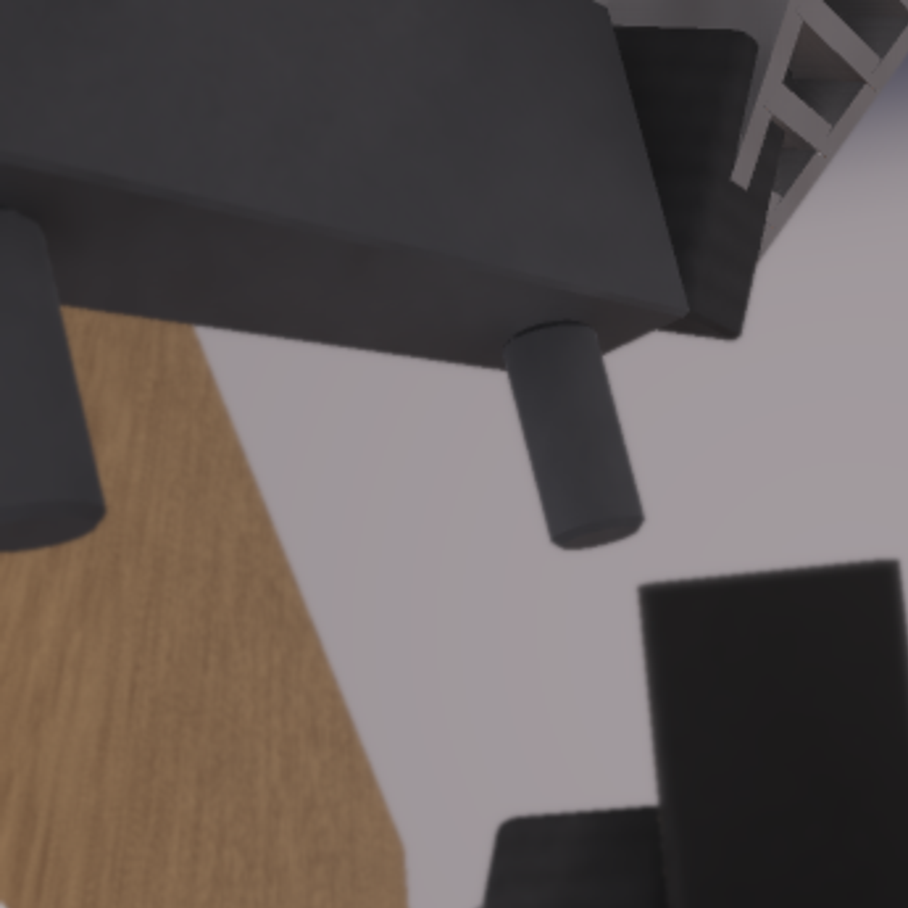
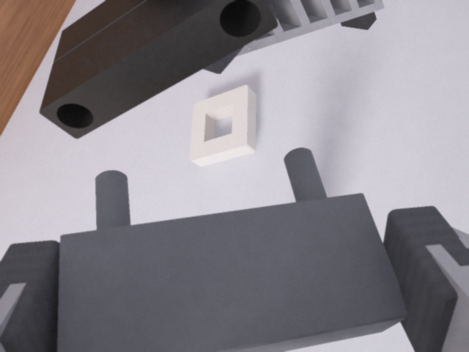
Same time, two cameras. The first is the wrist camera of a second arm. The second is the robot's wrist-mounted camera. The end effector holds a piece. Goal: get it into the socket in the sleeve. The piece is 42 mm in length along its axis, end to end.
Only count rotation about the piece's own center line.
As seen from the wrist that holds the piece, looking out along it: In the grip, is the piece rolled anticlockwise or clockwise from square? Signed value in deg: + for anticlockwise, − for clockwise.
-5
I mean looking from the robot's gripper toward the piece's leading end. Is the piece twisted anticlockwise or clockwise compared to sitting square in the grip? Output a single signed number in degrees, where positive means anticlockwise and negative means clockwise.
-5
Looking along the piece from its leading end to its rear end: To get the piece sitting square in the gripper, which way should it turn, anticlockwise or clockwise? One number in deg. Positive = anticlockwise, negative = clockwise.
-5
